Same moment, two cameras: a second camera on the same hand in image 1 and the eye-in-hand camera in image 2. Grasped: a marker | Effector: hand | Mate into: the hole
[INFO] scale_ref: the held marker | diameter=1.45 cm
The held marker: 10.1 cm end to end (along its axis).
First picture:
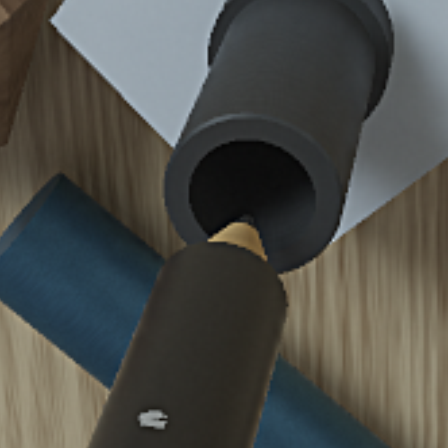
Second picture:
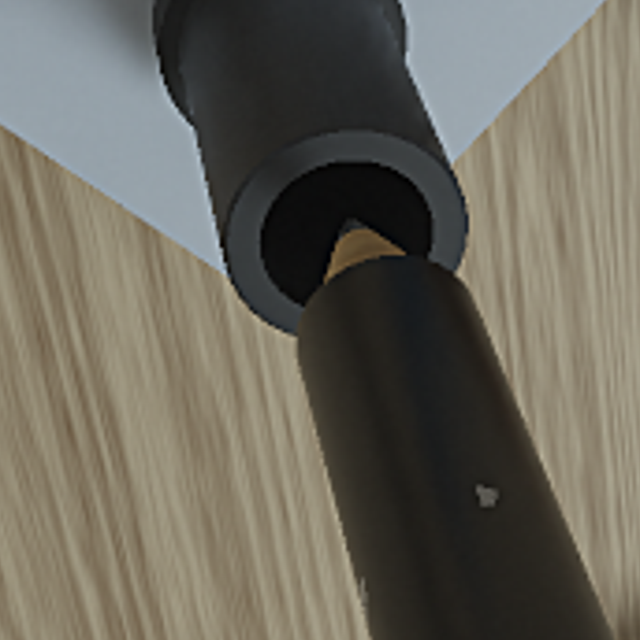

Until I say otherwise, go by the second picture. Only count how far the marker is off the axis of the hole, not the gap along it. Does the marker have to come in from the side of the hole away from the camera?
No
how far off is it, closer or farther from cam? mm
closer, 2 mm
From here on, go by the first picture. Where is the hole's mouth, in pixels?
(251, 198)
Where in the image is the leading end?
(247, 220)
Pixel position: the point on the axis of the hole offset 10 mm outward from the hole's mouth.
(238, 238)
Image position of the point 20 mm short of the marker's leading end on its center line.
(218, 308)
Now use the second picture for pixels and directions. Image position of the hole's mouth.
(347, 238)
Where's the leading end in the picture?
(351, 226)
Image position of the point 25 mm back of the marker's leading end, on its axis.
(403, 379)
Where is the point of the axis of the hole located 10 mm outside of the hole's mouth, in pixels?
(366, 295)
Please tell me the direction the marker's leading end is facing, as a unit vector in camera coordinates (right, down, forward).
[-0.24, -0.45, 0.86]
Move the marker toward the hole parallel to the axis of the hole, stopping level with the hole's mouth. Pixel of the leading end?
(348, 217)
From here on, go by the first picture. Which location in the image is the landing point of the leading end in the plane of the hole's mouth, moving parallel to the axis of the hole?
(249, 213)
